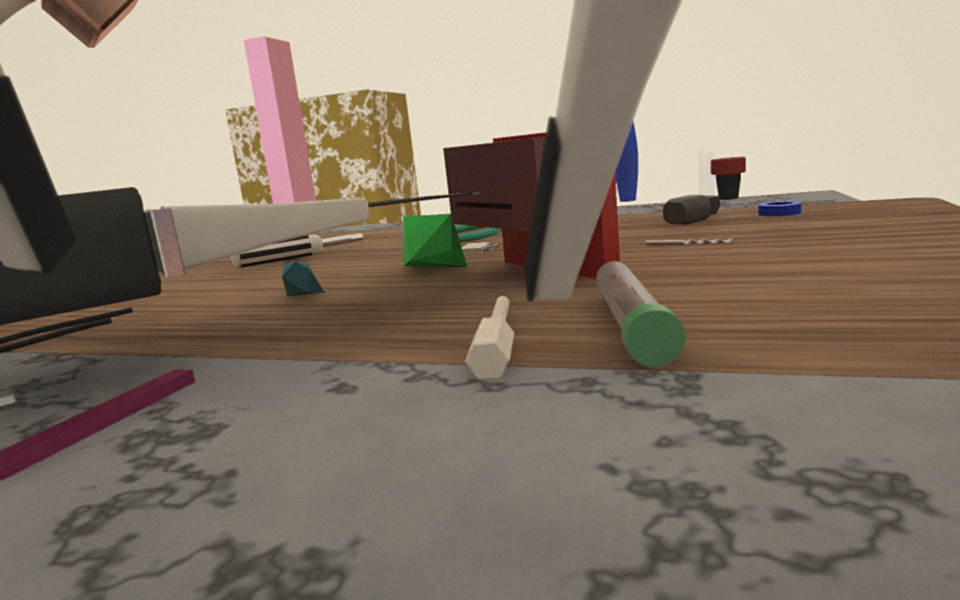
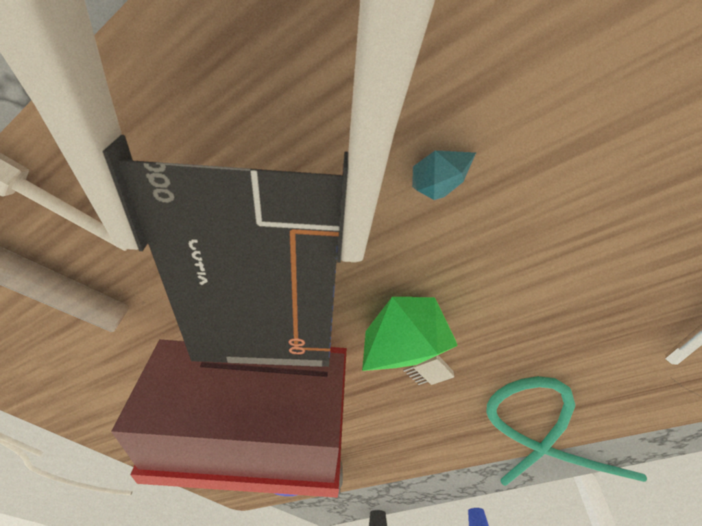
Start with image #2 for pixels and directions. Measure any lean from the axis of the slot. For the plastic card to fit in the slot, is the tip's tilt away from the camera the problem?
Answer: Yes
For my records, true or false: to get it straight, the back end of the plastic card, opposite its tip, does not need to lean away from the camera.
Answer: False
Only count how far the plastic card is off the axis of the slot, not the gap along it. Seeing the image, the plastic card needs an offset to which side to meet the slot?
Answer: The right
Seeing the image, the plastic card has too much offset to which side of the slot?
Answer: The left
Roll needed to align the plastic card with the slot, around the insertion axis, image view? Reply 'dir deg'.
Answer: cw 3
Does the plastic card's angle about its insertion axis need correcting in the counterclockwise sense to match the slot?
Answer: No.
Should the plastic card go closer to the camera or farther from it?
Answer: Farther
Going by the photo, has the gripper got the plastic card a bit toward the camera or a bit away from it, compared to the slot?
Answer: A bit toward the camera, 8 mm.
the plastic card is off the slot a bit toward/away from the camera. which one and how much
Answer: toward, 8 mm
